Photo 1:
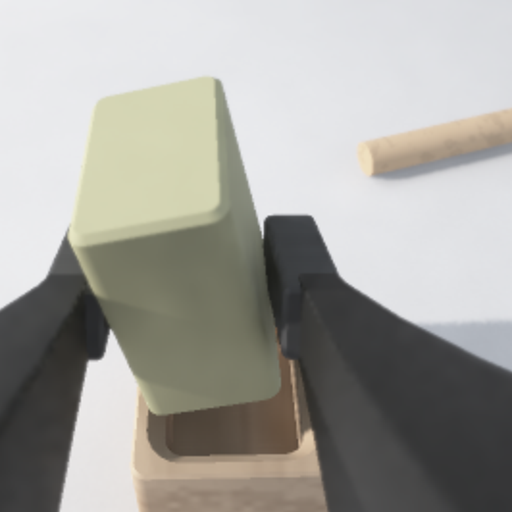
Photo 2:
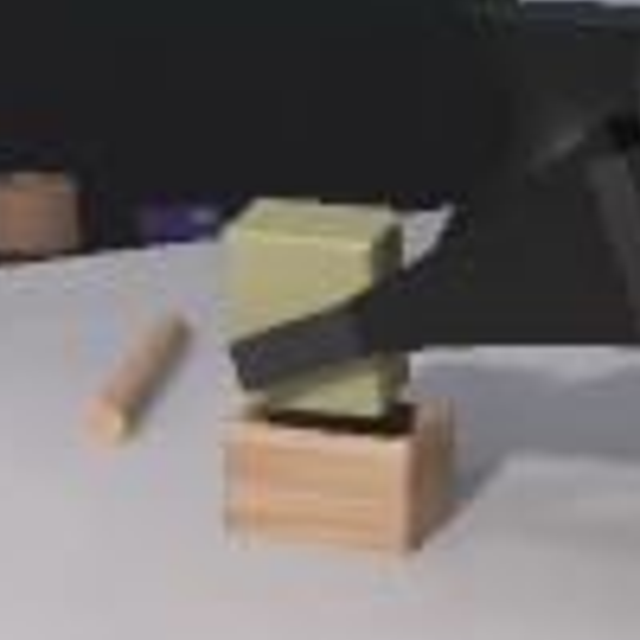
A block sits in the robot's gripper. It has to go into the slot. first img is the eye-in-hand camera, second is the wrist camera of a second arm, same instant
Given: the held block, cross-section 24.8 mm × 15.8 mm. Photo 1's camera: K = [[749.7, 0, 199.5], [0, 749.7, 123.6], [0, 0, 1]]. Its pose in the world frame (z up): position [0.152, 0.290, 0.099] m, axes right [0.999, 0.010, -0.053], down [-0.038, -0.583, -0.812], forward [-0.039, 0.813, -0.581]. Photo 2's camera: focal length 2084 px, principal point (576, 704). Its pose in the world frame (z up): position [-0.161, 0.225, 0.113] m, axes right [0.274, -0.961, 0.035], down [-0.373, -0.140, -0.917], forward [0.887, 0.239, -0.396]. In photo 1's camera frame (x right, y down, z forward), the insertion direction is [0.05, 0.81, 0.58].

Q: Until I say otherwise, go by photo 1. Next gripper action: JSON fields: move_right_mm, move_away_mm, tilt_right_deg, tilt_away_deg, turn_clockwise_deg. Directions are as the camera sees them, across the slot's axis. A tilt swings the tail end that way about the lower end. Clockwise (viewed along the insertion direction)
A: {"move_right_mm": 2.1, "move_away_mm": -1.6, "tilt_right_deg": 10, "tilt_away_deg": 0, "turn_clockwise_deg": 1}
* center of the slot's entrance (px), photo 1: (231, 353)
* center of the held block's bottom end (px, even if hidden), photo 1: (212, 324)
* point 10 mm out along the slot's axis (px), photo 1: (228, 301)
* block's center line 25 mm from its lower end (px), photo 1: (161, 177)
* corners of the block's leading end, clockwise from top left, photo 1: (161, 266), (261, 248), (276, 396), (155, 414)
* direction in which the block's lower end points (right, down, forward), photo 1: [0.23, 0.79, 0.57]
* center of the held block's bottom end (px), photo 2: (325, 393)
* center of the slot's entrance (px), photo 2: (340, 414)
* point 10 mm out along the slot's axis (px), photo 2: (339, 354)
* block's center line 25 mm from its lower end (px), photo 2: (313, 246)
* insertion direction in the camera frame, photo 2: [-0.04, 0.92, 0.40]
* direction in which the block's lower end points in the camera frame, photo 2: [0.01, 0.83, 0.55]
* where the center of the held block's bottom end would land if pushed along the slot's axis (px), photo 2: (326, 416)
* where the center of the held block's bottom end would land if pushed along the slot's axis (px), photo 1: (214, 343)
